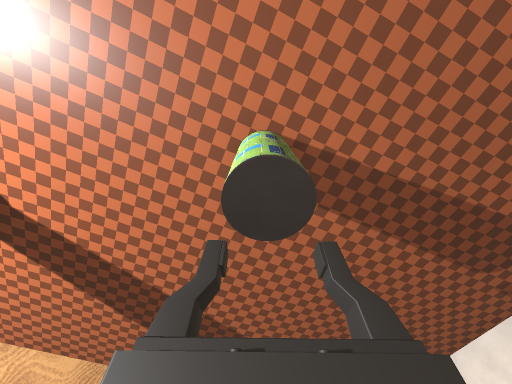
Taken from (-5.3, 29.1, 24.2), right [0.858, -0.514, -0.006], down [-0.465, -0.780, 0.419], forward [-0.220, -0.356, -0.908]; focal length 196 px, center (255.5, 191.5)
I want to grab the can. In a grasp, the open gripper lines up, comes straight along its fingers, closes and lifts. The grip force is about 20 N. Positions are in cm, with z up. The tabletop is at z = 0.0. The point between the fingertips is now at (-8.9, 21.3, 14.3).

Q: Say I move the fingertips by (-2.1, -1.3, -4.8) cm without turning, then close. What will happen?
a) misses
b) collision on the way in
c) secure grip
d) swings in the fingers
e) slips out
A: a
